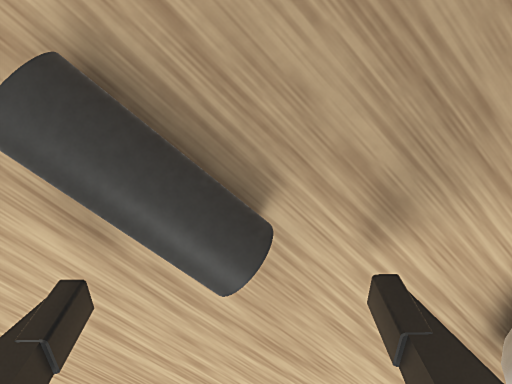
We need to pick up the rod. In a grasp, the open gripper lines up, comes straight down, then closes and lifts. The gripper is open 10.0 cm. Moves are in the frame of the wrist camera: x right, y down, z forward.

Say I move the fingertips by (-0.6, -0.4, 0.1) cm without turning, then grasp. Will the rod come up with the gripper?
No

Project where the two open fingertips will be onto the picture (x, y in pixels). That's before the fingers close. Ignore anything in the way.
(75, 282) and (350, 277)
